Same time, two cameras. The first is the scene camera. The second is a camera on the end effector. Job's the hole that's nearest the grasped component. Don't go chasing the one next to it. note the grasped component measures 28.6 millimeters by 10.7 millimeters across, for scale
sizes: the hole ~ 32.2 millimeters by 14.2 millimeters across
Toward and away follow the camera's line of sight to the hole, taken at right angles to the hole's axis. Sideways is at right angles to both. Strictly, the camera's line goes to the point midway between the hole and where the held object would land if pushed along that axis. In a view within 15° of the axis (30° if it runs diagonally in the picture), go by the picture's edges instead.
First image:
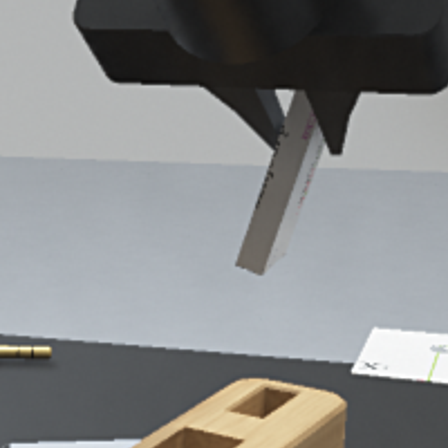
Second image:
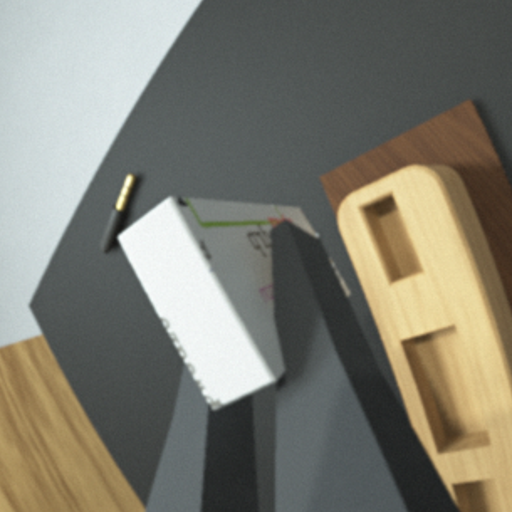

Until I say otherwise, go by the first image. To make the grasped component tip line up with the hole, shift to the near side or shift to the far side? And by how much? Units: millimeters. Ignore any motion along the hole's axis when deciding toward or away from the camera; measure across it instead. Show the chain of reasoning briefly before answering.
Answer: The first image: tip at (260, 259), hole at (263, 400)
The second image: tip at (310, 259), hole at (391, 239)
Let g be the gap along the axis, d the offset away from the first image's camera, and s the offset to the right in the first image
s ≈ -3.2 mm
In the first image it looks 52.0 mm out along the axis: 0.94 g + 0.35 d = 52.0
In the second image it looks -4.9 mm across the axis (down is positive): -0.93 d - 0.38 s = -4.9
Solving: g = 52.9 mm, d = 6.6 mm
Answer: 6.6 mm to the near side
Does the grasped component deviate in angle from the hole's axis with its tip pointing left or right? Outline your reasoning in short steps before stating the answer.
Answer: Tip at (260, 259)
50 mm back along its center line: (304, 134)
If it were straight, that would be at (265, 124)
The difference has a component of 39.1 px right
At about 2.89 px/mm, that's 39.1 / 2.89 = 13.5 mm
Its rear end leans asin(13.5 / 50) = 16° that way, so its tip points left
Answer: left
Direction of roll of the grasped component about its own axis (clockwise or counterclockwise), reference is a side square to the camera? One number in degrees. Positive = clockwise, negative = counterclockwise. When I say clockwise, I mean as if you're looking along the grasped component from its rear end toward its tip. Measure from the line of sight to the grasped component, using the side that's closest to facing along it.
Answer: 11
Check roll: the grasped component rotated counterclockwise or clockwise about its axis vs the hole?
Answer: counterclockwise
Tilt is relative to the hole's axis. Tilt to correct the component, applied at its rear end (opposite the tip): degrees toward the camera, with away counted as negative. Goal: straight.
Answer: -8°
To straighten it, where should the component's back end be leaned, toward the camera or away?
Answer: It should be leaned away from the camera.
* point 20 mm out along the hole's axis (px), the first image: (265, 350)
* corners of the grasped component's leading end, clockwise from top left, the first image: (236, 265), (260, 244), (284, 253), (261, 276)
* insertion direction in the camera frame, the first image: [0.03, 0.94, 0.33]
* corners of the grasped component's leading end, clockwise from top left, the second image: (272, 227), (299, 209), (348, 292), (319, 308)
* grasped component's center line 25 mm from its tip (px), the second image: (287, 268)
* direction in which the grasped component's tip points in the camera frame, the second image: [0.36, -0.05, 0.93]
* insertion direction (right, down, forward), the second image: [0.61, -0.15, 0.78]
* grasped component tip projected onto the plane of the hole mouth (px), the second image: (374, 233)
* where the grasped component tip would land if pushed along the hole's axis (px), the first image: (255, 394)
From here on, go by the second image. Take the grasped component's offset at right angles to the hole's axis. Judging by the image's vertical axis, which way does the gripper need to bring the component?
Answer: Down
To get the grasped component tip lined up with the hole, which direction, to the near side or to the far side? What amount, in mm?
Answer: 5.7 mm to the near side
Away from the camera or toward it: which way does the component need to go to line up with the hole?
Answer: toward
